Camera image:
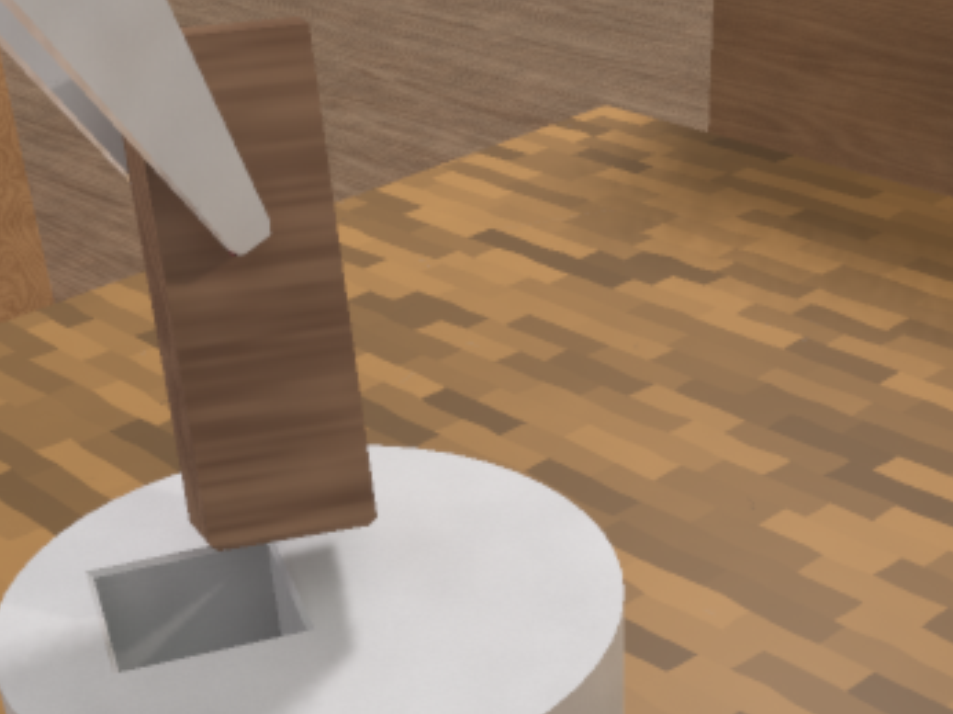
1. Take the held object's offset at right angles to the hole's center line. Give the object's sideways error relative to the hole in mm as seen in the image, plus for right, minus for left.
+15.5 mm

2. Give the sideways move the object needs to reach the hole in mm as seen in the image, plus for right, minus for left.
-15.5 mm

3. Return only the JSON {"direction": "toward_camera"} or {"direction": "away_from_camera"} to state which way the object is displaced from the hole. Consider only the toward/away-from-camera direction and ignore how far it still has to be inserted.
{"direction": "away_from_camera"}

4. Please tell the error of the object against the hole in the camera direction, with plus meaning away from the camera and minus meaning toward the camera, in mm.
+2.4 mm

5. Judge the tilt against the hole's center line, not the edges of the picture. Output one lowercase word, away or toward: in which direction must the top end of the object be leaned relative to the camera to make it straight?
toward
